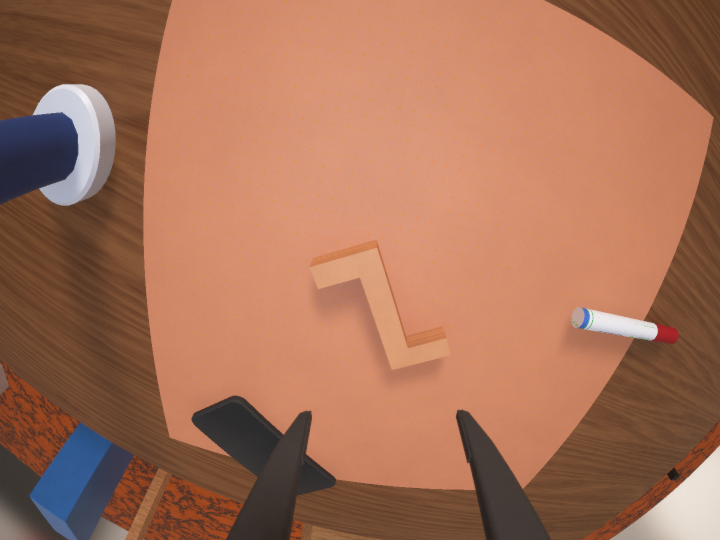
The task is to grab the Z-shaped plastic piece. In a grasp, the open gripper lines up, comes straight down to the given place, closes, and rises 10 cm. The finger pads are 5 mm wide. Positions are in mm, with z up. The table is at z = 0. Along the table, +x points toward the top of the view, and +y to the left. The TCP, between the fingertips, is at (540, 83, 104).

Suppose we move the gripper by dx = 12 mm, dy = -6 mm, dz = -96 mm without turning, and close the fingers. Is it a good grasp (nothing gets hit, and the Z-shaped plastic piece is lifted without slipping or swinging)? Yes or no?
Yes
